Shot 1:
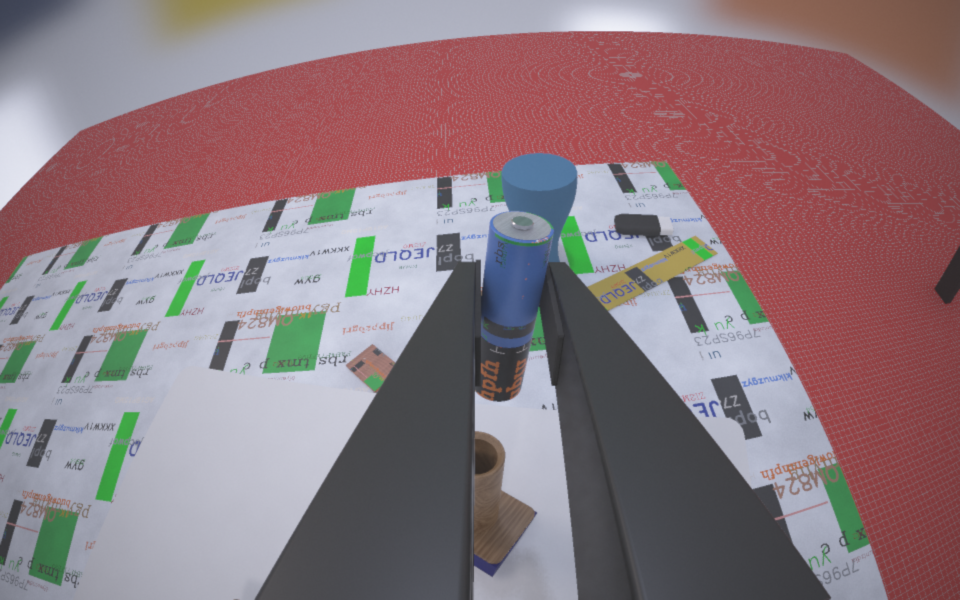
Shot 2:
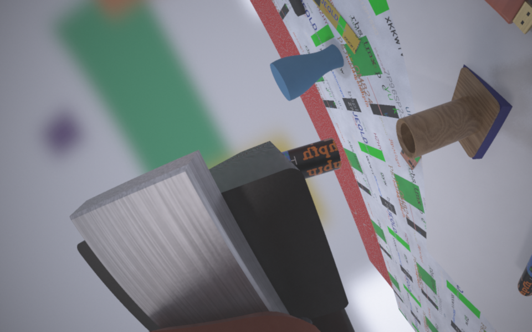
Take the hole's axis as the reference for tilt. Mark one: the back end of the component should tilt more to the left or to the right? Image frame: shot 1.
left

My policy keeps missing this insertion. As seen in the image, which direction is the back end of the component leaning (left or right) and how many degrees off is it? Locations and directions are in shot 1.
Right, 3 degrees

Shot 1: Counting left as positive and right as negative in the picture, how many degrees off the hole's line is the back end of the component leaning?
-3°

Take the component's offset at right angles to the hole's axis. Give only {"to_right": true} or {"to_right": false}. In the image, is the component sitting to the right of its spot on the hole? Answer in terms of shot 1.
{"to_right": true}
